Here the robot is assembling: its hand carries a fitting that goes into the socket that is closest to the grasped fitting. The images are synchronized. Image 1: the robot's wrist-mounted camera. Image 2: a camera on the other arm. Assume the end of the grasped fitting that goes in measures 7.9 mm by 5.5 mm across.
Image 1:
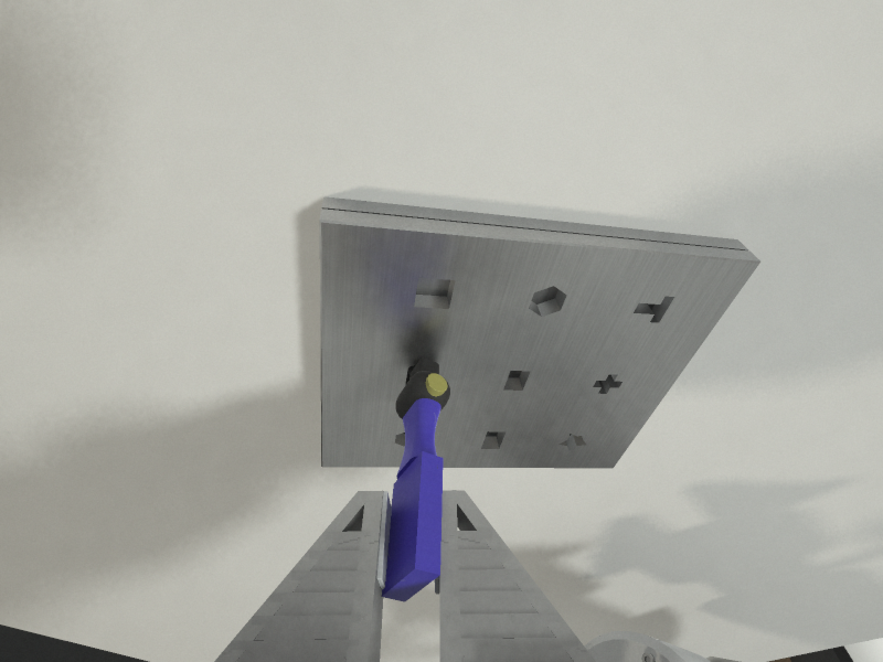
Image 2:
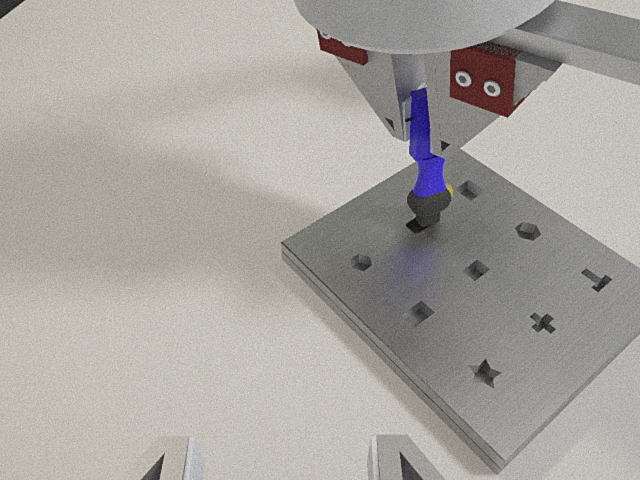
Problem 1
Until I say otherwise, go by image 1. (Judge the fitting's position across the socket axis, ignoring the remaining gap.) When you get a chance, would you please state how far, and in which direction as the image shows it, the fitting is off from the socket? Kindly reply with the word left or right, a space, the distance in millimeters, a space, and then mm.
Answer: right 1.8 mm
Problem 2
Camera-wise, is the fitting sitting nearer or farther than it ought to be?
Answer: nearer
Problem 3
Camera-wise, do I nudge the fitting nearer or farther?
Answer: farther
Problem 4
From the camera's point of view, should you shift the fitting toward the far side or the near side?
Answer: The far side
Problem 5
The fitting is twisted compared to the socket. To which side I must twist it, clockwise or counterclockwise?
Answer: Counterclockwise
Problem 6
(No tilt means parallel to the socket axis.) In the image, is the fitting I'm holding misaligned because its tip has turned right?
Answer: Yes
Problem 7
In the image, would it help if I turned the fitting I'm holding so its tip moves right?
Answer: No
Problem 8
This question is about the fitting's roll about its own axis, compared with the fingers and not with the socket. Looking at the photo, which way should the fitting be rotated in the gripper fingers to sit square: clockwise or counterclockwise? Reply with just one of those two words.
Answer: counterclockwise
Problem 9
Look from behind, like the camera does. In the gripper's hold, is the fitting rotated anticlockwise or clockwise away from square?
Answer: It's rotated clockwise by 28 degrees.
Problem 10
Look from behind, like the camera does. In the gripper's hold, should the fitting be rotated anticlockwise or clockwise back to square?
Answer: It should be rotated anticlockwise by 28 degrees.
